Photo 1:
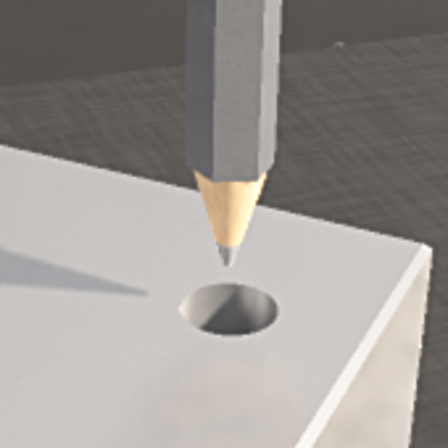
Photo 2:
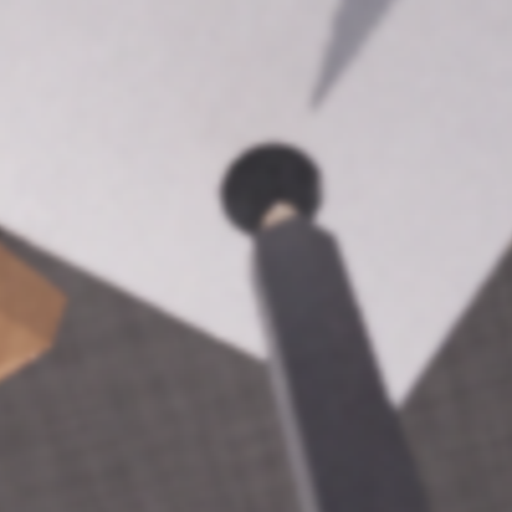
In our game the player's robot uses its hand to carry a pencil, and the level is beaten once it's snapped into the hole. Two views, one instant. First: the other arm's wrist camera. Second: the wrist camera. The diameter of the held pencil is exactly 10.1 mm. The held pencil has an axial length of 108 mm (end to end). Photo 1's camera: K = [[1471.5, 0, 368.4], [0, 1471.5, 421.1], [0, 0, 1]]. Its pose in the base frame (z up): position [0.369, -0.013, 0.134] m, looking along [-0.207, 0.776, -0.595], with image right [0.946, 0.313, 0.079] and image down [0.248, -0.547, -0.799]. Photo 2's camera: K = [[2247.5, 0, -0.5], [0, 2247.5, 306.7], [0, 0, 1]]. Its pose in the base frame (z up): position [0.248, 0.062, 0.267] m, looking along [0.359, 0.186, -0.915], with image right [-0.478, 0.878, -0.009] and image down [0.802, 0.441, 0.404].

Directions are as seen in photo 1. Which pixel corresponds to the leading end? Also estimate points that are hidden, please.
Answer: [227, 264]
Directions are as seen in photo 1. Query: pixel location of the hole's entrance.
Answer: [229, 309]
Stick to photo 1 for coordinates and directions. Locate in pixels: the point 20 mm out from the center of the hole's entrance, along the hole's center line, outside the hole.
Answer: [233, 160]
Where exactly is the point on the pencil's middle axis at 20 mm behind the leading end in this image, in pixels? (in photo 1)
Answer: [231, 108]
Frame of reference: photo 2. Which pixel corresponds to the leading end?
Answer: [279, 209]
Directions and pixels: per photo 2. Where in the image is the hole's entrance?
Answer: [272, 192]
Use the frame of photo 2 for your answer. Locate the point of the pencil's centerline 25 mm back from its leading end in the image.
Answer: [305, 303]
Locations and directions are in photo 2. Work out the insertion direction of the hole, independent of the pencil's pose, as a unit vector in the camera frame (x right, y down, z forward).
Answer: [0.01, -0.40, 0.91]
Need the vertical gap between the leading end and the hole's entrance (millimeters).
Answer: 6 mm
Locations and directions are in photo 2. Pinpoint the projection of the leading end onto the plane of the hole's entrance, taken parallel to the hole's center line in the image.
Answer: [273, 188]
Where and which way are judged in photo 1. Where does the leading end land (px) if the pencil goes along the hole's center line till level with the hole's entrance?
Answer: [226, 308]
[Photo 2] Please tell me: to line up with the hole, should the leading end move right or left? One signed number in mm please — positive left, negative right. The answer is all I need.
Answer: 0
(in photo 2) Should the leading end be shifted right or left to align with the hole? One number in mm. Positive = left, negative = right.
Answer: 0
